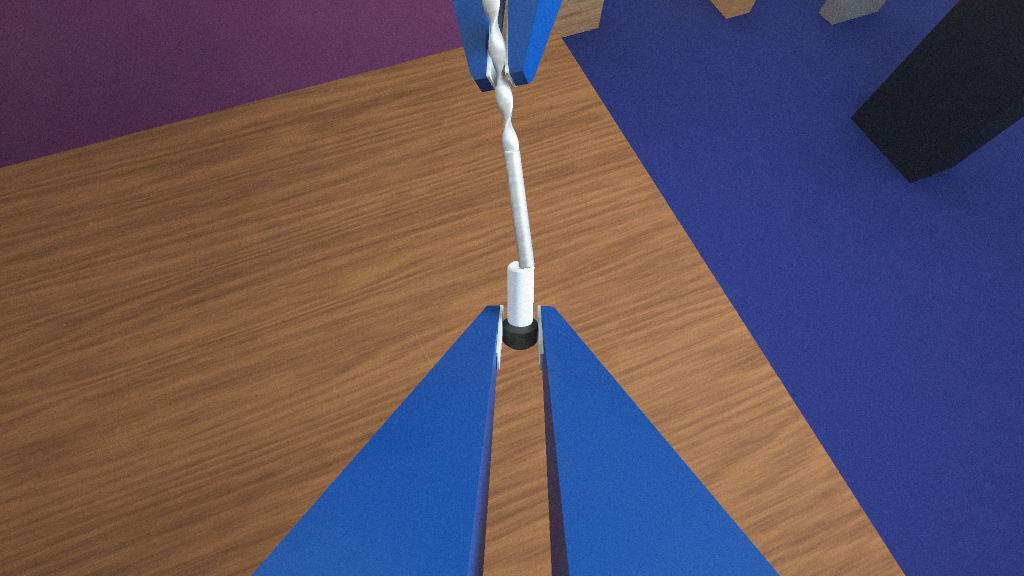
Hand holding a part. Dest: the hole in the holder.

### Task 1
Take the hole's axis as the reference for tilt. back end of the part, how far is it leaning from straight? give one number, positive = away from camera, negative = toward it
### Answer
+7°
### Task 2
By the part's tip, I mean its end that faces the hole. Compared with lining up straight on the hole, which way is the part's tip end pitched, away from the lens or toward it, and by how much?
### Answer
Toward the lens, 7°
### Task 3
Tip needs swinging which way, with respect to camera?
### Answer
Away from the camera.
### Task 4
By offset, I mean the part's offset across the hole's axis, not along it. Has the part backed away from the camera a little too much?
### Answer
No
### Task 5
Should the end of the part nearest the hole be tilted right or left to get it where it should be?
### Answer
left
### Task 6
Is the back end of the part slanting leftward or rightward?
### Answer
It slants leftward.
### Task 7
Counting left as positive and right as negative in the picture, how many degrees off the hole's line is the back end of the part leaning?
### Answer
8°
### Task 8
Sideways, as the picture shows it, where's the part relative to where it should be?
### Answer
Too far right
